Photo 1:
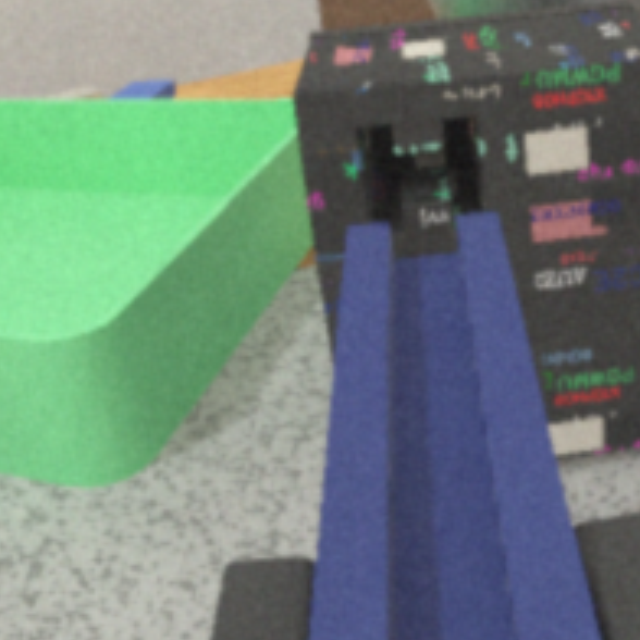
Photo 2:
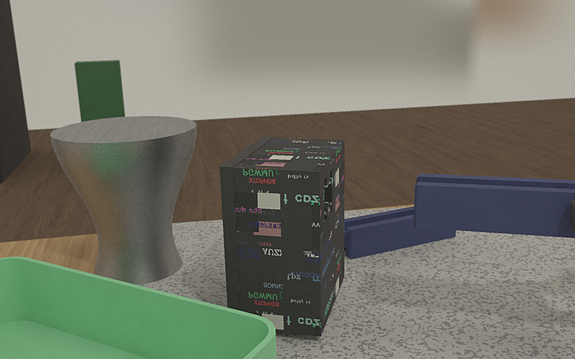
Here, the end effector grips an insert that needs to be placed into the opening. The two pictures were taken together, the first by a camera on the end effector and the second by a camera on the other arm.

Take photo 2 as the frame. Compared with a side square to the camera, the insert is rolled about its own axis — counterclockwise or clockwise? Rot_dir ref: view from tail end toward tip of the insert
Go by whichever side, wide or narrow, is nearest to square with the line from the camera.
counterclockwise
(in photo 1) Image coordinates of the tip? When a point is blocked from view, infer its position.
(429, 281)
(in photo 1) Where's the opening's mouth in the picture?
(423, 178)
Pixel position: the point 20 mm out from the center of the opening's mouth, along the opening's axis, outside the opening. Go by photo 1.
(426, 223)
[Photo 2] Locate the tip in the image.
(415, 199)
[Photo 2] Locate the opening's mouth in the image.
(328, 195)
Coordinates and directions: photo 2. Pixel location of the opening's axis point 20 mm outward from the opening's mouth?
(370, 197)
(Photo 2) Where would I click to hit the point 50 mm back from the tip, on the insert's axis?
(531, 206)
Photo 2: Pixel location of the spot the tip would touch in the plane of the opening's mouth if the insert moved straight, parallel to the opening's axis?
(328, 195)
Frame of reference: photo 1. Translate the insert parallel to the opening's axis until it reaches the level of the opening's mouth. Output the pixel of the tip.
(422, 177)
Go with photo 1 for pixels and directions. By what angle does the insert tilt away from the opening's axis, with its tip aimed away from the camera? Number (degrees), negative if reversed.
0.0
